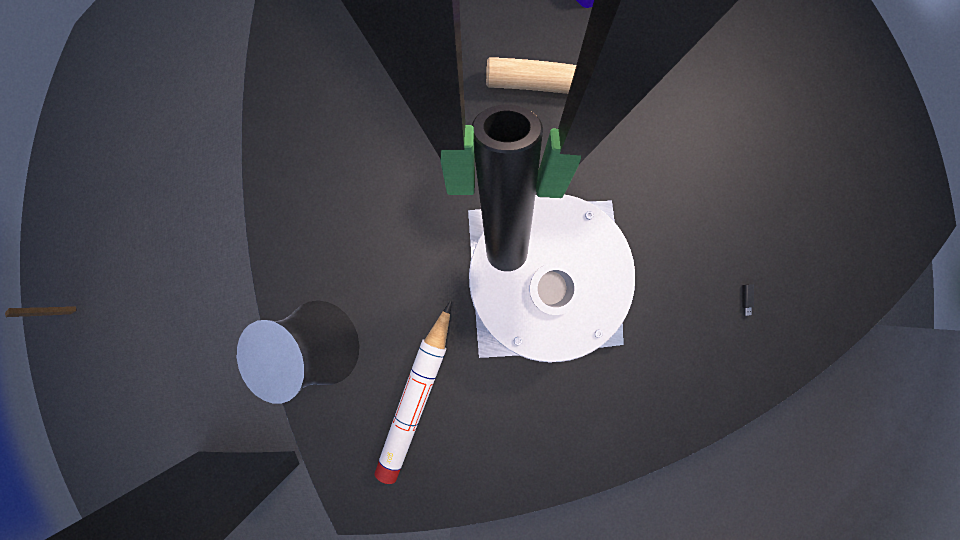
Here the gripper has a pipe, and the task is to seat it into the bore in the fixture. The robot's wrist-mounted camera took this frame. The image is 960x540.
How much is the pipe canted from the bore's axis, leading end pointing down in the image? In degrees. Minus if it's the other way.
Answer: +20
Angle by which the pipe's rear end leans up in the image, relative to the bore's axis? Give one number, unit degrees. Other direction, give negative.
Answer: +20
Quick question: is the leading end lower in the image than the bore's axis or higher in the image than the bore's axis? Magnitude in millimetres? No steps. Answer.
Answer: 19.3 mm higher
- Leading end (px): (507, 252)
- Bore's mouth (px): (556, 288)
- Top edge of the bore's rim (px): (556, 269)
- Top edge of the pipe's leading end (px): (506, 234)
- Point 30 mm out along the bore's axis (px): (564, 289)
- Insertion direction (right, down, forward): [0.08, 0.04, 1.00]
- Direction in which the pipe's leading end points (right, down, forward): [0.07, 0.38, 0.92]
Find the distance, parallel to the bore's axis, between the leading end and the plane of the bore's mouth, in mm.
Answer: Unclear when looking along the axis: roughly 2 to 23 mm. A side view would settle it.
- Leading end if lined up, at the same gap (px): (561, 289)
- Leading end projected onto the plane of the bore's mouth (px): (507, 255)
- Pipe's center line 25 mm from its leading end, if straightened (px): (506, 247)
